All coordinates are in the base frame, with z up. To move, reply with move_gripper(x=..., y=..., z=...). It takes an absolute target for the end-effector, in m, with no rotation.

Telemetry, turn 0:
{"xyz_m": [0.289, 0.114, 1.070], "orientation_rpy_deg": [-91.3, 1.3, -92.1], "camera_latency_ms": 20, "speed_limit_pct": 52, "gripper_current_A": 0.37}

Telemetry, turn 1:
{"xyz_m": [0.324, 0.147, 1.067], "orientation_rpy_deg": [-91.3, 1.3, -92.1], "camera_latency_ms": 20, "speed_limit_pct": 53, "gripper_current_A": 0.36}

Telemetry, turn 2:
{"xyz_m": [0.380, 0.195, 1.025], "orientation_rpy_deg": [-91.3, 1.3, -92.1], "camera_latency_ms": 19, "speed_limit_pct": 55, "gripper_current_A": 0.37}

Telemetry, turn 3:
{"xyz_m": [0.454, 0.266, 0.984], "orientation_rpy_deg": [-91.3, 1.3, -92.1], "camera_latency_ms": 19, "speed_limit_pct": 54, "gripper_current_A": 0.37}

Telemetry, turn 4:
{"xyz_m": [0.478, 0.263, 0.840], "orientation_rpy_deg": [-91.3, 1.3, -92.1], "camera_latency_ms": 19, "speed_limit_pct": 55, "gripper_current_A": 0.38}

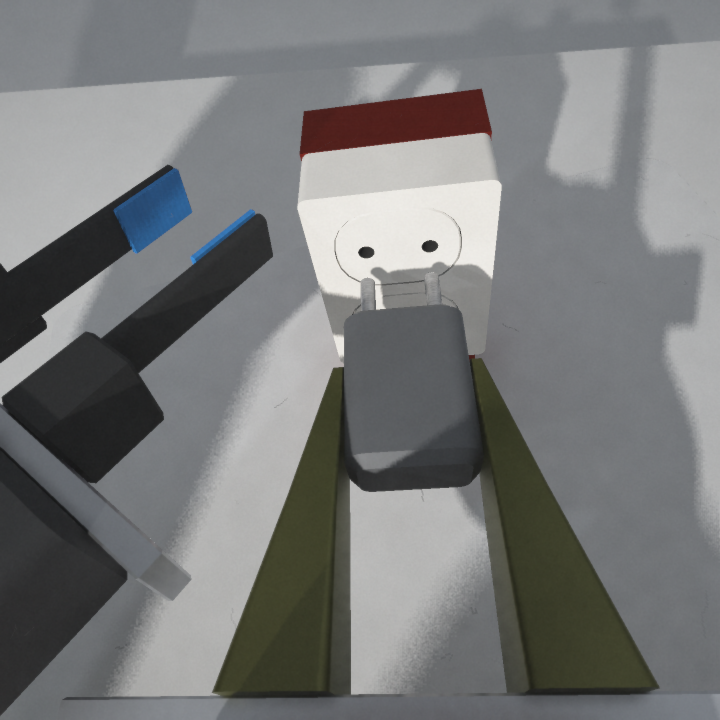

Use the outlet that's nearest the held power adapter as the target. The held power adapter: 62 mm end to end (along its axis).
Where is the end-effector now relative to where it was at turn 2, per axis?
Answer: [0.098, 0.068, -0.185]
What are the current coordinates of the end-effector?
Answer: [0.478, 0.263, 0.840]
